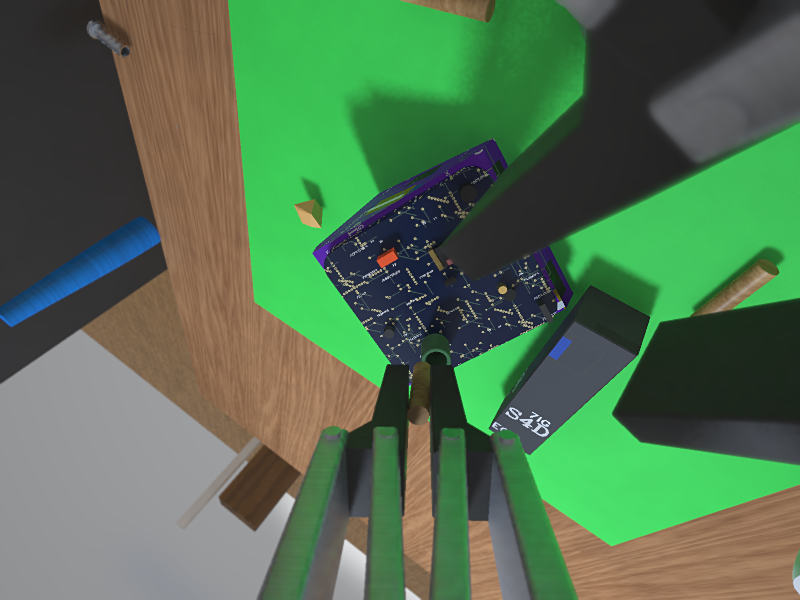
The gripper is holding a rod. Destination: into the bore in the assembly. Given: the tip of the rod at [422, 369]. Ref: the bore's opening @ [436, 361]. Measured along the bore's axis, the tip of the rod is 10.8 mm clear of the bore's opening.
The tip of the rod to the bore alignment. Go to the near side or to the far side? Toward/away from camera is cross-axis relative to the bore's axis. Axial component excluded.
Far side
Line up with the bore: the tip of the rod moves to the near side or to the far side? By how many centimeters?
0.3 cm to the far side
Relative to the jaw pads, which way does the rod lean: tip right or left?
Right
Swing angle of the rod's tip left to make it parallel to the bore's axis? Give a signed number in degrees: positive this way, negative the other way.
+3
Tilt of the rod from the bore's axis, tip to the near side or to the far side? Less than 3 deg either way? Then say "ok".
Far side
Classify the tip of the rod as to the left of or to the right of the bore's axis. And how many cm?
0.6 cm left
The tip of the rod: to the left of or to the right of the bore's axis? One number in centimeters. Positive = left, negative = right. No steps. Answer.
+0.6
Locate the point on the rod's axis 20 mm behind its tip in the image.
[420, 393]
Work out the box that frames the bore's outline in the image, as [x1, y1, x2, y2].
[425, 351, 447, 370]
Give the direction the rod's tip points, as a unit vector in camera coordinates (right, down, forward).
[0.09, -0.30, 0.95]
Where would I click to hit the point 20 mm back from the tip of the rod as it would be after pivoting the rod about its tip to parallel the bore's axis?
[422, 399]
